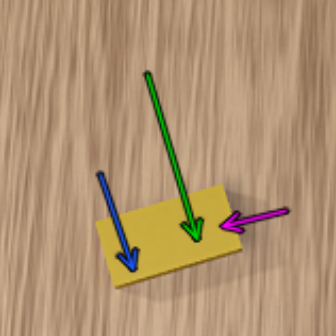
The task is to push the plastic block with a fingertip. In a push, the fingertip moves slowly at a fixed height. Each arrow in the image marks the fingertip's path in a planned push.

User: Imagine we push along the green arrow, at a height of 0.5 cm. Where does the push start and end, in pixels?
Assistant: From (147, 74) to (196, 238)

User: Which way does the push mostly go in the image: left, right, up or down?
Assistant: down

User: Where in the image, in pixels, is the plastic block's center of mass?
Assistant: (169, 237)

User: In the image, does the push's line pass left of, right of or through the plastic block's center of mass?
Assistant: Right of it

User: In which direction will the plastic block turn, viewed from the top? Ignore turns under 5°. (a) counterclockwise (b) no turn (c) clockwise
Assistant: c
